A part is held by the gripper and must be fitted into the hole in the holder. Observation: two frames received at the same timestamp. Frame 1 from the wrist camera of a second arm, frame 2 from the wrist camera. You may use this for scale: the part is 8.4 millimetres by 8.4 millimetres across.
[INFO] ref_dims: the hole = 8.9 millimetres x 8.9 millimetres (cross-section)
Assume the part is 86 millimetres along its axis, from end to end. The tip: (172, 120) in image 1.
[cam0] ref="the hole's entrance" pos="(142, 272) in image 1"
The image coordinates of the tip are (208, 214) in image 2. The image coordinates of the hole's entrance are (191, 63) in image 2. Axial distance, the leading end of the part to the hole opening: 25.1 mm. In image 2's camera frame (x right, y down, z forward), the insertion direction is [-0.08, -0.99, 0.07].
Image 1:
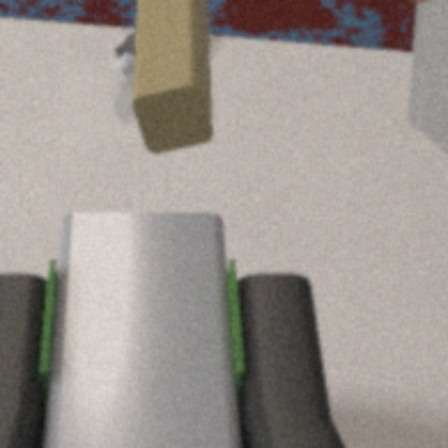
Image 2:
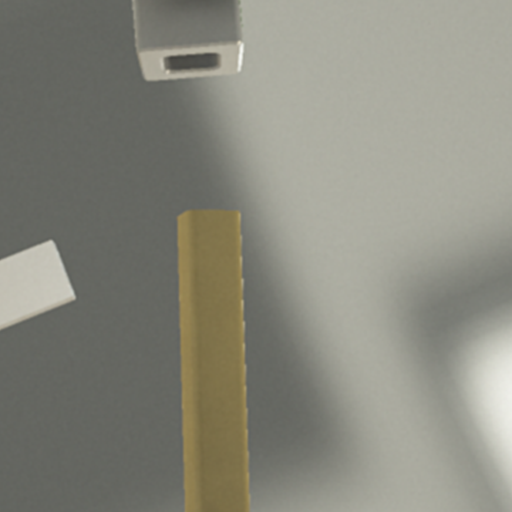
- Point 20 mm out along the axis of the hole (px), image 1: (142, 151)
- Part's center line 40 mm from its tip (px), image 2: (215, 476)
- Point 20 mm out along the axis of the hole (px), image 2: (201, 186)
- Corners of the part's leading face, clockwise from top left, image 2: (175, 218), (188, 209), (242, 210), (226, 218)
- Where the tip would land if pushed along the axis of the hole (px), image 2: (195, 56)
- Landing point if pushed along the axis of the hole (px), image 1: (177, 267)
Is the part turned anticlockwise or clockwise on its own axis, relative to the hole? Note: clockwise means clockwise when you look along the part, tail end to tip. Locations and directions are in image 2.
Clockwise
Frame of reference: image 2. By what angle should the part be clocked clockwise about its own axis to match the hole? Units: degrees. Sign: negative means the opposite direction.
-15.9
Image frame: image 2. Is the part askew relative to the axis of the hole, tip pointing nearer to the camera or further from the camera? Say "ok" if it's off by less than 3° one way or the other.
ok
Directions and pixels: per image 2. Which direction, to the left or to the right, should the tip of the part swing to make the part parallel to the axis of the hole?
Left
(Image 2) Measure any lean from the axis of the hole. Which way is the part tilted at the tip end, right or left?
Right
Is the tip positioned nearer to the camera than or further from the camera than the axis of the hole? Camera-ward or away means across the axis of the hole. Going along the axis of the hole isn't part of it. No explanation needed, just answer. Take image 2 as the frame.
Nearer
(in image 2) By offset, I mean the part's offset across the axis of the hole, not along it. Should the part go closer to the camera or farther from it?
Farther
